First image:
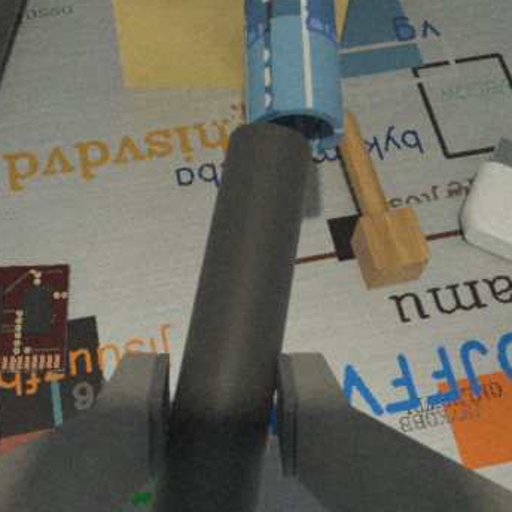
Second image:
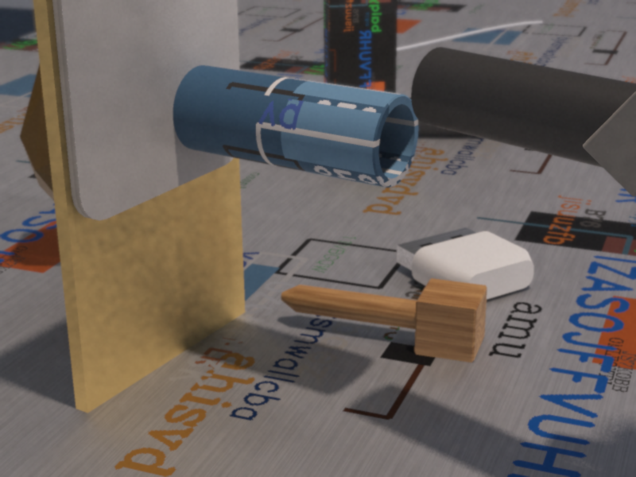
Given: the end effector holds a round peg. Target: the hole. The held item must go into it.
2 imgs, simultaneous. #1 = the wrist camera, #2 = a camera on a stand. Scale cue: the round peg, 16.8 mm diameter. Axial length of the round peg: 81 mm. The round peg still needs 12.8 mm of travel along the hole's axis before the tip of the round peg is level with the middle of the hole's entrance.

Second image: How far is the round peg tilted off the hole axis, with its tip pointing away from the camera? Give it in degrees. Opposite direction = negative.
10
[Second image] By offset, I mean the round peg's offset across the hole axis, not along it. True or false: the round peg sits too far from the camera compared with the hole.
False
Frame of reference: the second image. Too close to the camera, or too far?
Too close.
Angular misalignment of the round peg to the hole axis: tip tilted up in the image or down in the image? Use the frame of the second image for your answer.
up
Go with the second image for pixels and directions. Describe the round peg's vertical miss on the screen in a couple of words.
Too far up
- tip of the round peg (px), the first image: (270, 146)
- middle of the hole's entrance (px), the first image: (295, 135)
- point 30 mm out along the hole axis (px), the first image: (301, 259)
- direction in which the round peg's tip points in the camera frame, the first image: [0.18, -0.87, 0.46]
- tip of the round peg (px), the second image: (435, 86)
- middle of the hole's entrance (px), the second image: (397, 141)
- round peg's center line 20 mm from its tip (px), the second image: (513, 103)
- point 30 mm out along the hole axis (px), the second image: (518, 162)
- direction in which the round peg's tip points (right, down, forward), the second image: [-0.73, -0.26, 0.63]
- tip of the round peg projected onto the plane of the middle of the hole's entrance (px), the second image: (383, 78)
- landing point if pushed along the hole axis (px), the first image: (268, 93)
